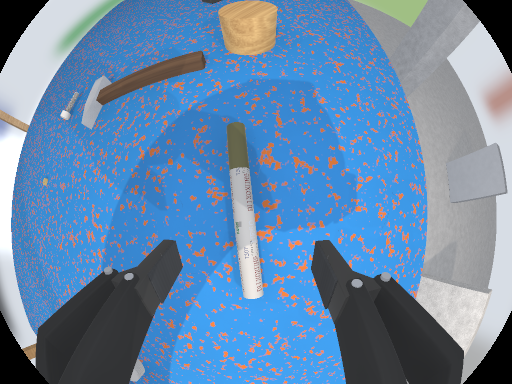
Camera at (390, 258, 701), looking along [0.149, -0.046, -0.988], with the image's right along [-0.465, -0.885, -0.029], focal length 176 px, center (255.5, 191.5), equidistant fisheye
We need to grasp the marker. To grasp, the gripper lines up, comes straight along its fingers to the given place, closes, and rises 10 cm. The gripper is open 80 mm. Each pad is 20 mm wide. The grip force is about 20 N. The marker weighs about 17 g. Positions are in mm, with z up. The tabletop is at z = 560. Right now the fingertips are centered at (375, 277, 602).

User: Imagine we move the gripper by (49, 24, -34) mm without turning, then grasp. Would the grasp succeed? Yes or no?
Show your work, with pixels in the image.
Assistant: Open fingertips: (154, 205) and (243, 205)
Their height above the table: 8 mm
Way in: a finger hits the marker at (244, 225).
Answer: No
